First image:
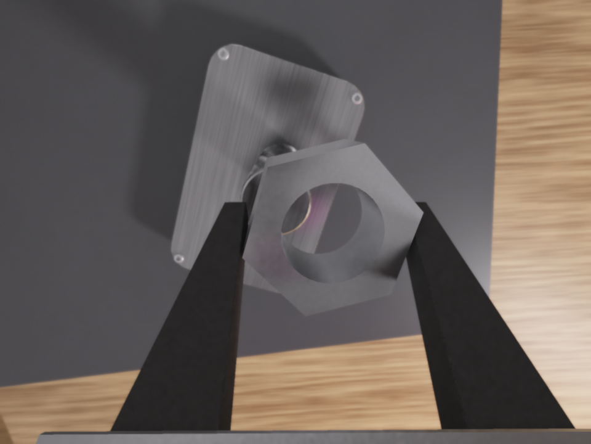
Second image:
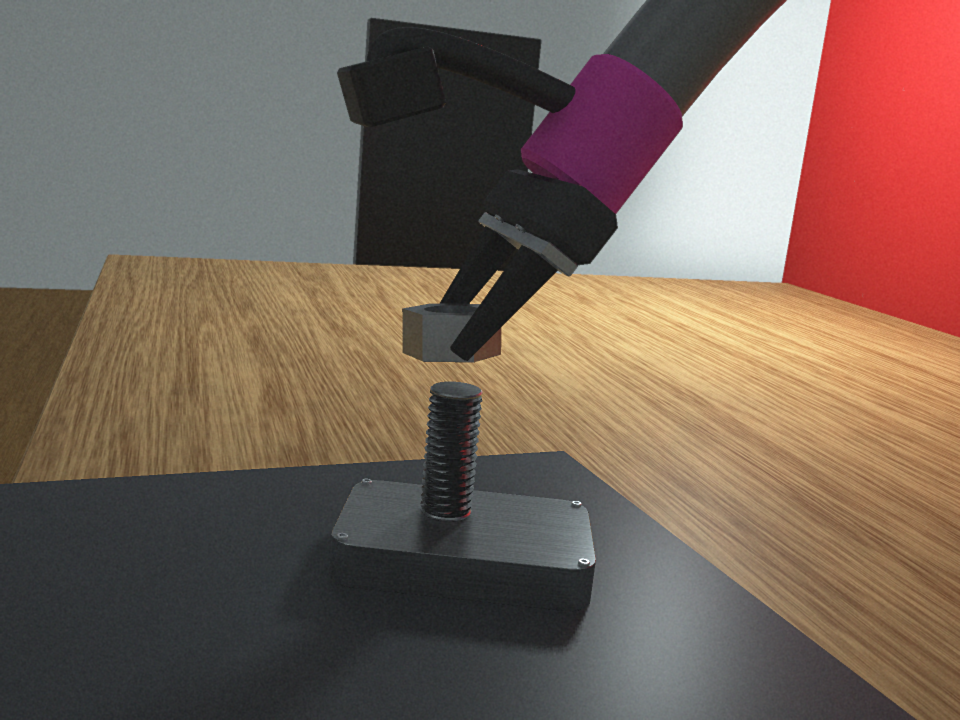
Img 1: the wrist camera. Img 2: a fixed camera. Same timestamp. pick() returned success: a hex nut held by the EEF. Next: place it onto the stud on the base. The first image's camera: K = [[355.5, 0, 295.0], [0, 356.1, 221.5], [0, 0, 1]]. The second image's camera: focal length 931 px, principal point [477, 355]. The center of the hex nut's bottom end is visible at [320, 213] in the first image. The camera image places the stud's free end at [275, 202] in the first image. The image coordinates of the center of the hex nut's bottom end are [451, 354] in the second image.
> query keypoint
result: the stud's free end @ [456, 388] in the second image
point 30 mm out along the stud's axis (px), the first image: [270, 237]
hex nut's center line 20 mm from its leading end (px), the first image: [333, 234]
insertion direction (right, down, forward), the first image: [-0.01, -0.34, 0.94]
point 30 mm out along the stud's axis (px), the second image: [462, 322]
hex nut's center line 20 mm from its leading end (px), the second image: [451, 309]
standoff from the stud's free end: 12.1 mm
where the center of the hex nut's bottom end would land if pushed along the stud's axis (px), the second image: [449, 379]
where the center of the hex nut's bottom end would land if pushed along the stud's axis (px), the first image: [317, 202]
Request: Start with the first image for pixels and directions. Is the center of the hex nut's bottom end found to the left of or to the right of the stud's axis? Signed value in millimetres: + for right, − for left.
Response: 13.4
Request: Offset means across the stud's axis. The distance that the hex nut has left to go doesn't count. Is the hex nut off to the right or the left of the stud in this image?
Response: The right
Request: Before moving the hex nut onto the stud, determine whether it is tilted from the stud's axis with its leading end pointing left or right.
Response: left
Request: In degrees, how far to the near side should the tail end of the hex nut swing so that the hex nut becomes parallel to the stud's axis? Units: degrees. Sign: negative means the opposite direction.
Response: -4
